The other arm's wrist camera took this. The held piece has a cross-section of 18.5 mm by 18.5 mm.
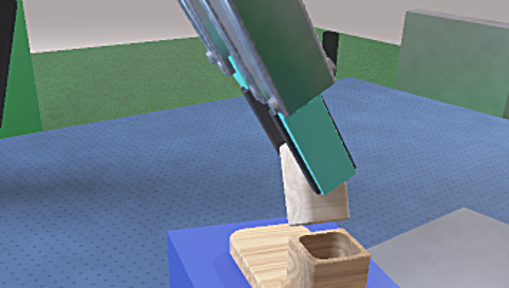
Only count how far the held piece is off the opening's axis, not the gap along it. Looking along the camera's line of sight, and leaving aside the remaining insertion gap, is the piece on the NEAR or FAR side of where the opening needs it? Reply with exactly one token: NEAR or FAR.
NEAR
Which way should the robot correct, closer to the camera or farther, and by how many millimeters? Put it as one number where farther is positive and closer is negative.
+2.1 mm
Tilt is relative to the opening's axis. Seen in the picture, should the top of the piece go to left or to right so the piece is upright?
right
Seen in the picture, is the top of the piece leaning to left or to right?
left
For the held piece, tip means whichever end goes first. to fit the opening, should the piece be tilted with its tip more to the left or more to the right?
left
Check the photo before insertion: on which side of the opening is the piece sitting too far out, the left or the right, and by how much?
The left, 4.6 mm
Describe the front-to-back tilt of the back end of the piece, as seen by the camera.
Leaning away from the camera
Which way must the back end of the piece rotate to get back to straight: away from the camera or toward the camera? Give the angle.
Toward the camera, 25°
